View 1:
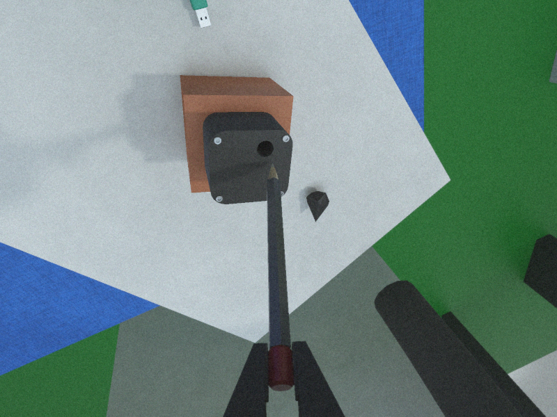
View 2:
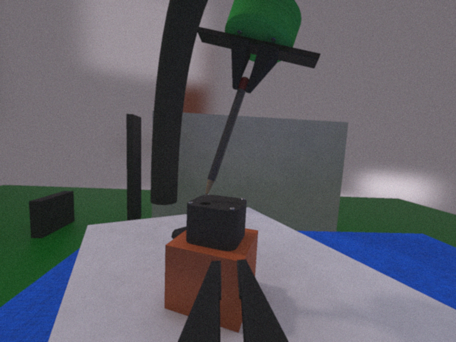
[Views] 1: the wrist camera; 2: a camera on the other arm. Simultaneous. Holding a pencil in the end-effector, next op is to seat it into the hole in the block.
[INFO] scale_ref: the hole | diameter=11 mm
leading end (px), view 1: (272, 163)
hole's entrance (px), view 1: (265, 148)
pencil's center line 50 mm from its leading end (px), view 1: (274, 218)
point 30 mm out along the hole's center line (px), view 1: (278, 169)
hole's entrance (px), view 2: (205, 203)
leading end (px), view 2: (205, 197)
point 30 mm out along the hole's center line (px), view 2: (206, 173)
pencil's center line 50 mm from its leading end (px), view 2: (220, 152)
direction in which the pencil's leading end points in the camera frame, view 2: [-0.32, 0.95, 0.00]
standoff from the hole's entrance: 0.0033 m
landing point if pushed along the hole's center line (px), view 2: (205, 200)
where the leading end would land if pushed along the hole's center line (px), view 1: (271, 161)

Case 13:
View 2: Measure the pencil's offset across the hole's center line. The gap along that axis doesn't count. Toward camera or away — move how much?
10.3 mm toward the camera.

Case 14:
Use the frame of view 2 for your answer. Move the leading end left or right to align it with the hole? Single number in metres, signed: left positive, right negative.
-0.0004

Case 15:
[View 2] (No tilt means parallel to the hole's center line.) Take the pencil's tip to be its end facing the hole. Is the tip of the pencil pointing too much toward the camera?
Yes

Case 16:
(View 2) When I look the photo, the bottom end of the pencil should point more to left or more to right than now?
right

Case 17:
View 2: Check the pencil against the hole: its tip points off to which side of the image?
Left

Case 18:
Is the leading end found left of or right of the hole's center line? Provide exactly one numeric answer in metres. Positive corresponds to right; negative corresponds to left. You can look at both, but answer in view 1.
+0.0037

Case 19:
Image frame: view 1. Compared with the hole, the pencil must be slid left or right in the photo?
Left
